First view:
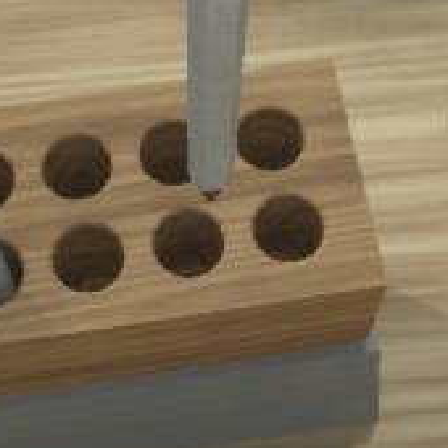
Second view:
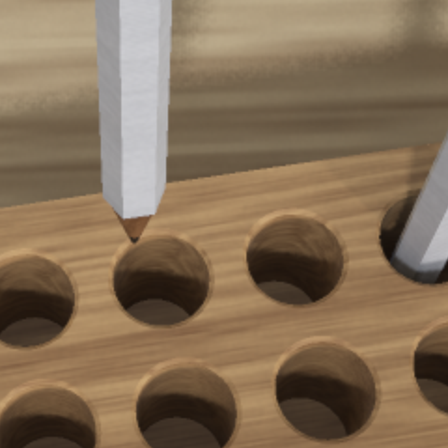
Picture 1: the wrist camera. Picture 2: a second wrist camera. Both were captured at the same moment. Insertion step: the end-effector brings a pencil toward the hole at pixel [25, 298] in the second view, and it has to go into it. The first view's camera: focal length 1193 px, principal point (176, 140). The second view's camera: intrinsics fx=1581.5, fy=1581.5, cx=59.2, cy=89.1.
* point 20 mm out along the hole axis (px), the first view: (295, 178)
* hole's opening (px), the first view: (288, 227)
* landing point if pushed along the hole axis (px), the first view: (210, 237)
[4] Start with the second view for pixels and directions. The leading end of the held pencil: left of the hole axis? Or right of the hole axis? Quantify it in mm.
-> right, 13.9 mm
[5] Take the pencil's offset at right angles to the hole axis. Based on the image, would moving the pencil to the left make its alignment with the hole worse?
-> No
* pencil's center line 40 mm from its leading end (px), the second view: (133, 69)
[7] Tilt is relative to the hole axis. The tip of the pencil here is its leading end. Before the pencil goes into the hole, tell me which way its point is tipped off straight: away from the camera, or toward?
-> Toward
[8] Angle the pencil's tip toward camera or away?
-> away
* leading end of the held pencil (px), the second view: (134, 241)
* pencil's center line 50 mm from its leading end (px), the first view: (215, 60)
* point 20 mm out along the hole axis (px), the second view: (18, 241)
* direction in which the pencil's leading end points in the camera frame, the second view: [0.04, 0.51, 0.86]
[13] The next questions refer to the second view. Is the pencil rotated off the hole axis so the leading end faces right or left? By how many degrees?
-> right, 0.7°
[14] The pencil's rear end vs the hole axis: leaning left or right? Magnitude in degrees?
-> left, 0.7°
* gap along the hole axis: 15.4 mm
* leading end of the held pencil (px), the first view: (210, 201)
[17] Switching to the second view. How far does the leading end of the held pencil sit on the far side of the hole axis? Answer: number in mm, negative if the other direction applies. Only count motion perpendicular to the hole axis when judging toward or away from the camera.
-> 1.2
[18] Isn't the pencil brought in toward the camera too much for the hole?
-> No
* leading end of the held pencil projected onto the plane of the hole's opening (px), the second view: (132, 284)
